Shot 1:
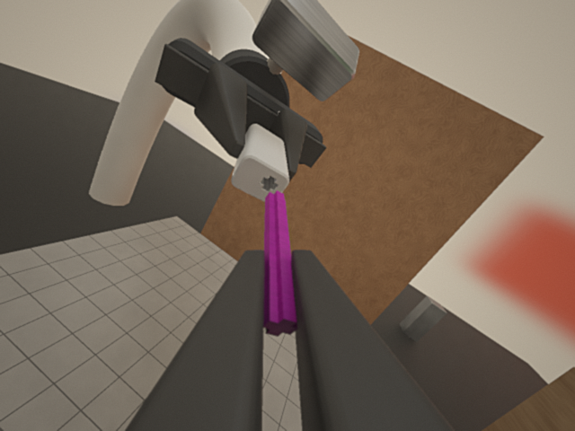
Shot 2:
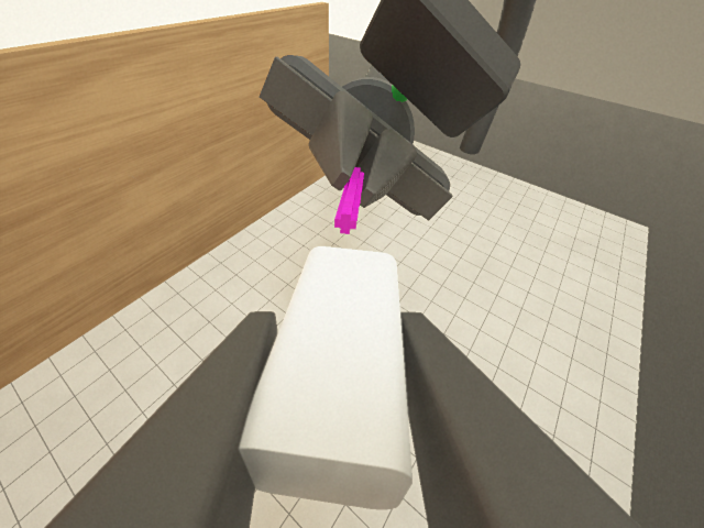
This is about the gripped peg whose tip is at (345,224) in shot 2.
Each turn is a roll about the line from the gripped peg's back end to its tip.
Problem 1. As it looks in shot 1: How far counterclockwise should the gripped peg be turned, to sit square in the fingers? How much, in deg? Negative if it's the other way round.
31
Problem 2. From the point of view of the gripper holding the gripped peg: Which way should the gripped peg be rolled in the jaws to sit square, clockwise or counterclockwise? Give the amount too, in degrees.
counterclockwise, 31°
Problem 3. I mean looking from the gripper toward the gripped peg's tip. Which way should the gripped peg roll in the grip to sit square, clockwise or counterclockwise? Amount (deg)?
counterclockwise, 31°
